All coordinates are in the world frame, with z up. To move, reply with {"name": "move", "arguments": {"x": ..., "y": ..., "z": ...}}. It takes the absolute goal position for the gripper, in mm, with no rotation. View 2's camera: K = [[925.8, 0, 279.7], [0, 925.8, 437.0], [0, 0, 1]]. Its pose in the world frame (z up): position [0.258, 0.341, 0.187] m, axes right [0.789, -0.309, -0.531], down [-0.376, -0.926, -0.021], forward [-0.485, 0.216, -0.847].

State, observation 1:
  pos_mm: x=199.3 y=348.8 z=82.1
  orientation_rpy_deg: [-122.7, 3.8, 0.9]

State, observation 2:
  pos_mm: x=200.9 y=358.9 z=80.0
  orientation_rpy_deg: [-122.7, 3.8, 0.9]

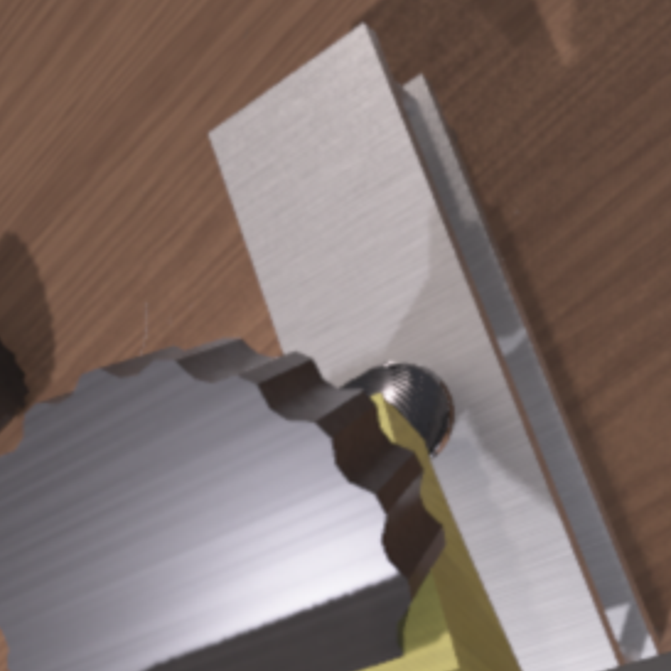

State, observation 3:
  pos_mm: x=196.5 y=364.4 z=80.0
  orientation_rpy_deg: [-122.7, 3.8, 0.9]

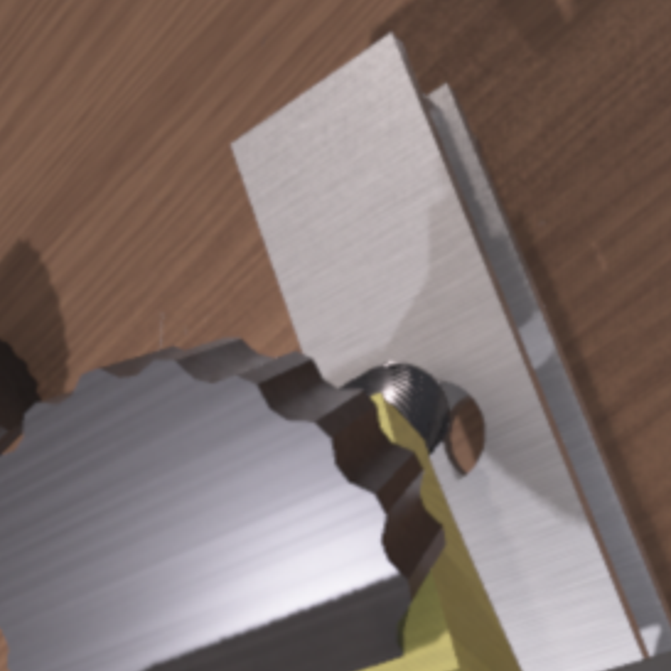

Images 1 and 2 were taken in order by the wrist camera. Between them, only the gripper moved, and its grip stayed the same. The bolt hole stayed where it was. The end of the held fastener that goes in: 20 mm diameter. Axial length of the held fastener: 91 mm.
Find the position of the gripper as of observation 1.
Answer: x=199.3 y=348.8 z=82.1
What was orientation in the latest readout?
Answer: [-122.7, 3.8, 0.9]
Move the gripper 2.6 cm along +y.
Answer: {"name": "move", "arguments": {"x": 196.5, "y": 390.4, "z": 80.0}}
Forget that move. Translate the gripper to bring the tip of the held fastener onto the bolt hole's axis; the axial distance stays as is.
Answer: {"name": "move", "arguments": {"x": 199.2, "y": 359.1, "z": 80.0}}
